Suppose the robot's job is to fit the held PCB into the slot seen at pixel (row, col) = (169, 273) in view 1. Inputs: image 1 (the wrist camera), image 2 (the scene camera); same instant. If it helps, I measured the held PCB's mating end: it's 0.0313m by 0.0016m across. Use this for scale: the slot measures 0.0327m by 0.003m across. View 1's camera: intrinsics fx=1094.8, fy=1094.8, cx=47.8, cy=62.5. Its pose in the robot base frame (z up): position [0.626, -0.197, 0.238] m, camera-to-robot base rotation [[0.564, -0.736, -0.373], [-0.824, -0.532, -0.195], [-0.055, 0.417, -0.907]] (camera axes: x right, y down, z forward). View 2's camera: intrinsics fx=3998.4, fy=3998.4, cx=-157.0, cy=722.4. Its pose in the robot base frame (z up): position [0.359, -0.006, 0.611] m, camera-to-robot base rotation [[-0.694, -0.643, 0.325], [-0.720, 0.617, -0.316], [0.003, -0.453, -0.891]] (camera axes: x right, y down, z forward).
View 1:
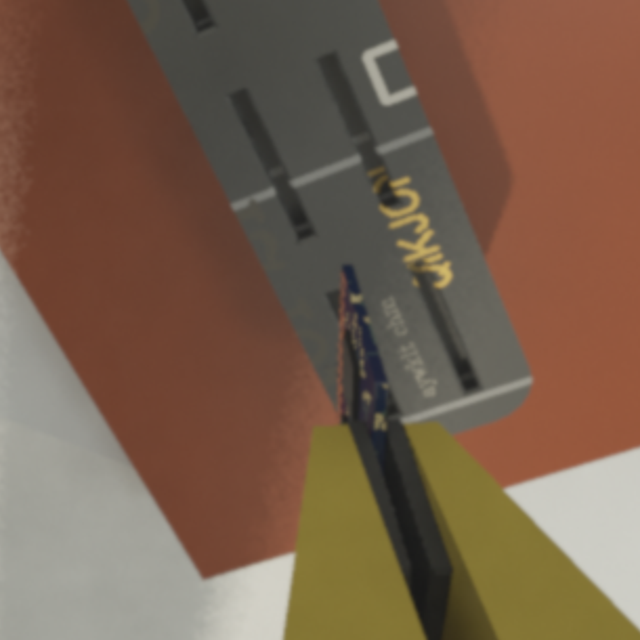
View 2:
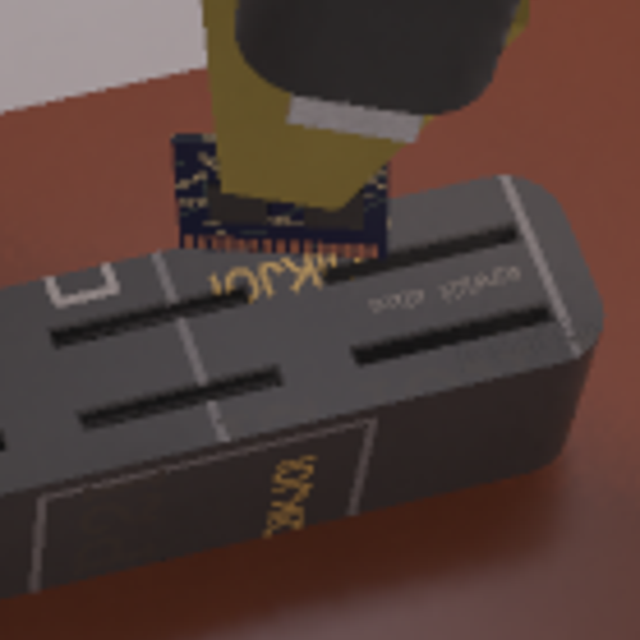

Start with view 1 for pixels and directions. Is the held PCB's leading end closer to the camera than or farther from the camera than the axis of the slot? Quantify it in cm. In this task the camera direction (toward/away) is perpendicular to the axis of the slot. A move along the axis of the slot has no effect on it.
Farther, 1.35 cm
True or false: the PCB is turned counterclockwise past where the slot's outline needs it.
False
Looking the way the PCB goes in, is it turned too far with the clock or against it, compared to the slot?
With it
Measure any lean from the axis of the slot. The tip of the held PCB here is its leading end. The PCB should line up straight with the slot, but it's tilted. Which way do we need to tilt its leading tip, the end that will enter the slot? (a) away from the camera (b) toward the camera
b
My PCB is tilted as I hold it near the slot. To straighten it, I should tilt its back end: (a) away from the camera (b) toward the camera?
a
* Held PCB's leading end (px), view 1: (344, 355)
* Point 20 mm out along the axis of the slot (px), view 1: (289, 232)
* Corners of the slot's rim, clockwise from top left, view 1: (229, 97), (245, 90), (315, 236), (299, 242)
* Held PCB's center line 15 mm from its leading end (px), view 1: (359, 416)
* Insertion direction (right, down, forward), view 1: [0.05, -0.42, 0.91]
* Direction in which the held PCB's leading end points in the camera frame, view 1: [0.12, -0.31, 0.94]
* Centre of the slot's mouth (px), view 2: (180, 397)
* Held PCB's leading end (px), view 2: (284, 250)
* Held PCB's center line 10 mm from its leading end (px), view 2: (282, 215)
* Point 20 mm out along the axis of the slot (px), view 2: (190, 329)
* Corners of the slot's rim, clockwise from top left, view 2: (79, 413), (275, 367), (281, 382), (85, 428)
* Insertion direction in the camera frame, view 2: [0.00, 0.45, 0.89]
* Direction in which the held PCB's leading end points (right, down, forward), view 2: [0.12, 0.42, 0.90]
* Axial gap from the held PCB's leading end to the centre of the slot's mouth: 3.53 cm
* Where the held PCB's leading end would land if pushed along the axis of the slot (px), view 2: (261, 373)
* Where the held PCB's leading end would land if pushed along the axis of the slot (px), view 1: (307, 227)
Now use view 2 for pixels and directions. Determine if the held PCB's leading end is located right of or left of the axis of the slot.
Right
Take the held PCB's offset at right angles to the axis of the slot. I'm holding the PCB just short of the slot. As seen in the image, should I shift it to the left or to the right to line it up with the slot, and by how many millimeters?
To the left, 12.0 mm
